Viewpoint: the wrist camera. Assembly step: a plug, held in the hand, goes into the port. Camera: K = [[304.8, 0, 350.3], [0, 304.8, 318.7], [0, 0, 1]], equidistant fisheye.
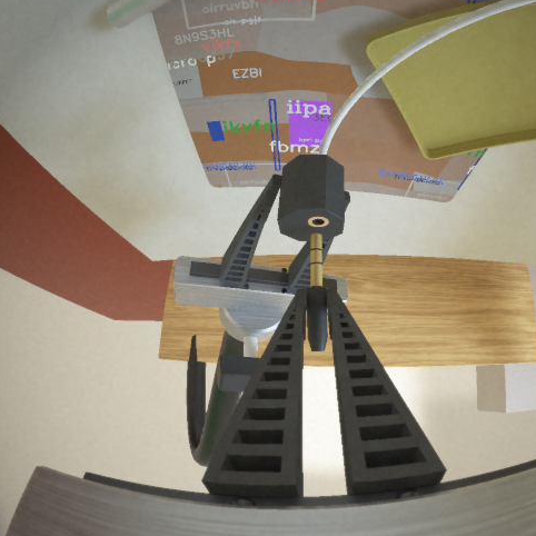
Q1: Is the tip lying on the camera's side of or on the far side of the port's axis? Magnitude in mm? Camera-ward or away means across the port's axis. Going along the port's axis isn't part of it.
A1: far side, 7.3 mm
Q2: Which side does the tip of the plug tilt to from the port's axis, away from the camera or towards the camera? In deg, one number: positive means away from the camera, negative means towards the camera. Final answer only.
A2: -9
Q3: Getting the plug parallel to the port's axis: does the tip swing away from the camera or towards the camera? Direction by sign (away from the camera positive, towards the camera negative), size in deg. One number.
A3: 9
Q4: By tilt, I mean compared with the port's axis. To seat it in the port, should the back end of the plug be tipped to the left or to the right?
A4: left
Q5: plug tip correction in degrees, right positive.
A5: 2
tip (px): (315, 233)
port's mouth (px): (318, 221)
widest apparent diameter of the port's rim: 13 px
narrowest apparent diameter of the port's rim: 6 px
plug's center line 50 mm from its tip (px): (317, 327)
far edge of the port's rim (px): (318, 225)
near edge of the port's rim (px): (318, 218)
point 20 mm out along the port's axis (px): (317, 256)
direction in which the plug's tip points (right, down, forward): [-0.03, -1.00, 0.07]
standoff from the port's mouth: 3.3 mm
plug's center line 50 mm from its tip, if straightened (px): (314, 325)
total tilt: 9 degrees
